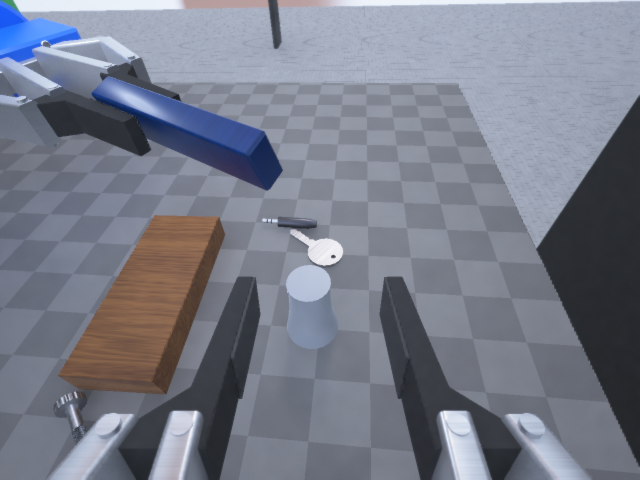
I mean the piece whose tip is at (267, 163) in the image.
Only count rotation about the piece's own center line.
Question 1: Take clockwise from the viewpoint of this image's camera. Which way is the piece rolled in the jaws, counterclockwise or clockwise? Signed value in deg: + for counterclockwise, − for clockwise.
19
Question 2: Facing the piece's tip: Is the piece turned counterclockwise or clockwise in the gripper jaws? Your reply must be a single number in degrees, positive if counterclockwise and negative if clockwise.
19
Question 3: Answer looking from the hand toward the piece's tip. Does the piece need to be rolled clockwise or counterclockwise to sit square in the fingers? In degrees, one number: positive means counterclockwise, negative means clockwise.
19
